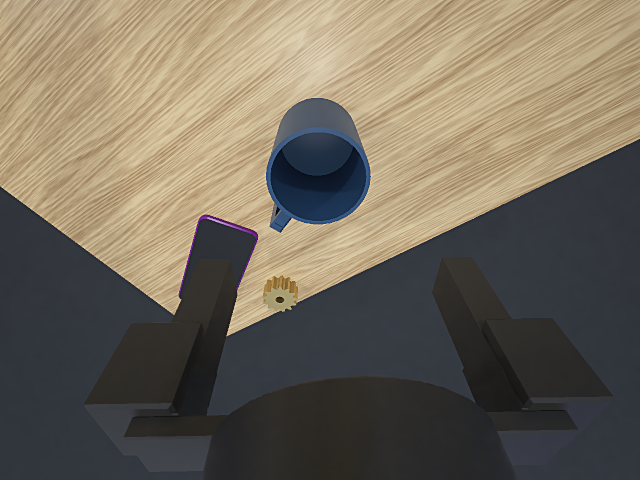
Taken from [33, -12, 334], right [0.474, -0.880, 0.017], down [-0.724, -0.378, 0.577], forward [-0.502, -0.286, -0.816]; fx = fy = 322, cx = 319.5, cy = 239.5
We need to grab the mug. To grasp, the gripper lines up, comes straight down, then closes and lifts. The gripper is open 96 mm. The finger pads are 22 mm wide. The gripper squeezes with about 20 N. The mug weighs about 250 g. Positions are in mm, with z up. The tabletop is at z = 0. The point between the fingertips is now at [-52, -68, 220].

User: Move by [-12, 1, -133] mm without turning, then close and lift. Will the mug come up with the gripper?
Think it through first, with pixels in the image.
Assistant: Open fingertips: [260, 177] and [376, 177]
Their height above the table: 86 mm
Way in: clear.
The fingers overlap it by 12 mm from their tips.
Width at the pads: 82 mm
Once gripped, the pads press on it head-on.
Weight: about 250 g
Center of mass: [313, 159], 4 mm horizontally from the middle of where it's gripped
The pads can hold that.
Answer: Yes
